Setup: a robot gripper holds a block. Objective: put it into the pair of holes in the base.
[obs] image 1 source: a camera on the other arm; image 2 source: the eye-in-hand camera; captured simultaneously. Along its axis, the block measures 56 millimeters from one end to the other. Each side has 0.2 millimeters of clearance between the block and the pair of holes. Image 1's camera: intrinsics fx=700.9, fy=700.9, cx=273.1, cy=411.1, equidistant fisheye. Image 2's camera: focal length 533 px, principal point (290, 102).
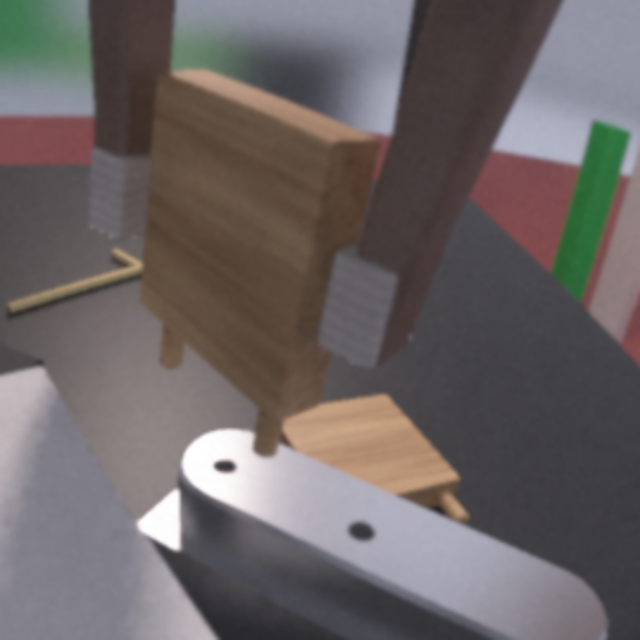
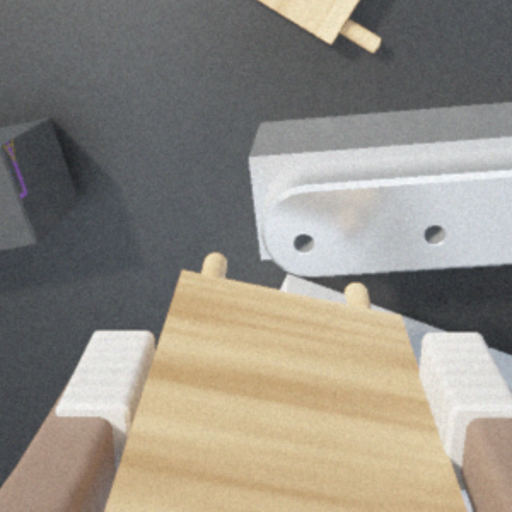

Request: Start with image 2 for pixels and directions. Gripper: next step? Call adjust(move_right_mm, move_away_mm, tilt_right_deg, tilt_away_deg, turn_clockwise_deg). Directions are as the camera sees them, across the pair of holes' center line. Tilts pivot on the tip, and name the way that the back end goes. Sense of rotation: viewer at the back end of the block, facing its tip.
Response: adjust(18.0, -0.6, -4, 0, -20)
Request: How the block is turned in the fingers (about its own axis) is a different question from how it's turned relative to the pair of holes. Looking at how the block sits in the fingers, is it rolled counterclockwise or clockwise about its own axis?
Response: clockwise
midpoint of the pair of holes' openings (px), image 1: (290, 497)
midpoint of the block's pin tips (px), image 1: (214, 405)
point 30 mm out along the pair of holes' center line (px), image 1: (313, 358)
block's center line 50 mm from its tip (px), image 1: (252, 137)
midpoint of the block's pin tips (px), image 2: (286, 276)
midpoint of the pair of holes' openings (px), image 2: (368, 239)
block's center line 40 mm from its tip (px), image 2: (289, 449)
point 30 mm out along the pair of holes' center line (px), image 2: (385, 327)
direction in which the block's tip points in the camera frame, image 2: [-0.02, -0.25, 0.97]
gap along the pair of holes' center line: 12.8 mm
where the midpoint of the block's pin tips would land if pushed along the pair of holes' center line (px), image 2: (289, 244)
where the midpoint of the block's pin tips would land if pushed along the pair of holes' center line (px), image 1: (210, 459)
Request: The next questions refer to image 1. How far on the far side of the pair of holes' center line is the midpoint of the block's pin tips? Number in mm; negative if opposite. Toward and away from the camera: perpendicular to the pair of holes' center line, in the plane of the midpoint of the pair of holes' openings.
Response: 8.5
